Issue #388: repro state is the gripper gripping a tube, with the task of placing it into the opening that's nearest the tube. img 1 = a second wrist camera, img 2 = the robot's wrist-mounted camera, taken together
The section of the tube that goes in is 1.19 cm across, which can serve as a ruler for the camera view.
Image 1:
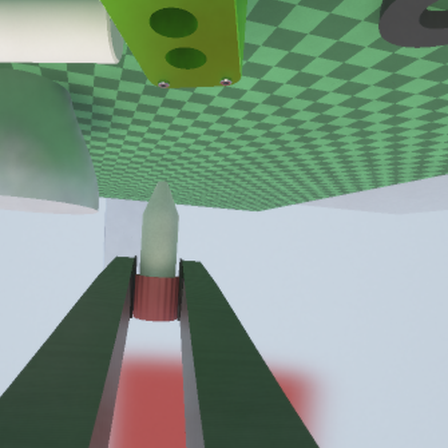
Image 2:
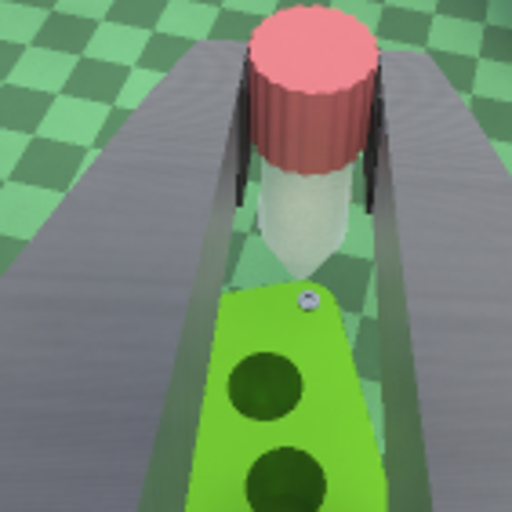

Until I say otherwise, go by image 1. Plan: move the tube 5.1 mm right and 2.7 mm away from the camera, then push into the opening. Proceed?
Yes. It's already straight, so go ahead.
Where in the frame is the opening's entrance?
(185, 58)
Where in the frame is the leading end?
(162, 181)
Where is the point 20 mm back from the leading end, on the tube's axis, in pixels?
(159, 244)
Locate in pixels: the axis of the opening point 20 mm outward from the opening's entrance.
(181, 123)
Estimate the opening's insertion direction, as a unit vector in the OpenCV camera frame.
[0.06, -0.99, -0.09]
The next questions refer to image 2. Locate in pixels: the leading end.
(300, 270)
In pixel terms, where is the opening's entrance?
(265, 385)
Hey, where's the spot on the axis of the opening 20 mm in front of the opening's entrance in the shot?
(266, 325)
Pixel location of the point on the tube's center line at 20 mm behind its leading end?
(305, 183)
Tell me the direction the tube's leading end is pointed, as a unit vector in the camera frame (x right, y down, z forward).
[-0.07, 0.69, 0.72]
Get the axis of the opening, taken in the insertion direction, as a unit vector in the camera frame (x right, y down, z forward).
[-0.07, 0.69, 0.72]
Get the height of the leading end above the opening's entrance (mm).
39.7
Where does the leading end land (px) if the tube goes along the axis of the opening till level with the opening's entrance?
(293, 400)
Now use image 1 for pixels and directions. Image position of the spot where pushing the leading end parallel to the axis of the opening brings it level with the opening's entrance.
(170, 53)
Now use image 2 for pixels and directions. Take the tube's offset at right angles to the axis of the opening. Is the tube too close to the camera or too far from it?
Too close
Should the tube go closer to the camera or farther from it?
Farther
